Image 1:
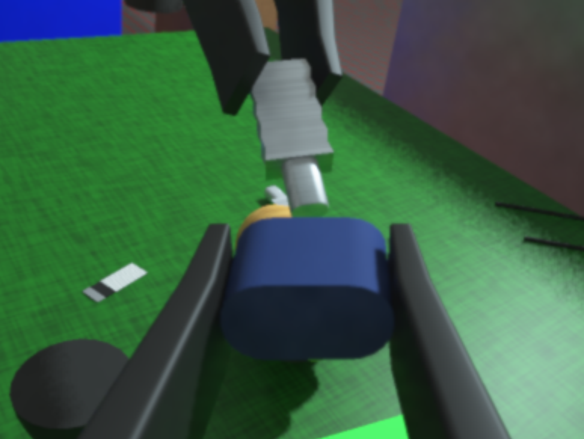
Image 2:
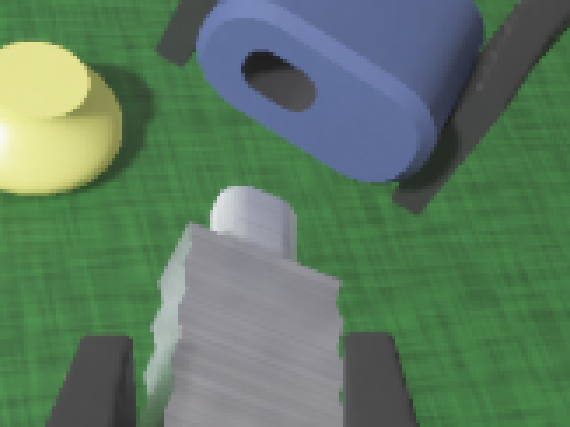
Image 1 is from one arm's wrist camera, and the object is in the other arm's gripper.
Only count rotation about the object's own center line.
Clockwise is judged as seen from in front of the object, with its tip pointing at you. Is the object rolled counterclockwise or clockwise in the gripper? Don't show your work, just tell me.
Counterclockwise
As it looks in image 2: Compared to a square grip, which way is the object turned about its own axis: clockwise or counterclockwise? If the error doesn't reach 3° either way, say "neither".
Clockwise
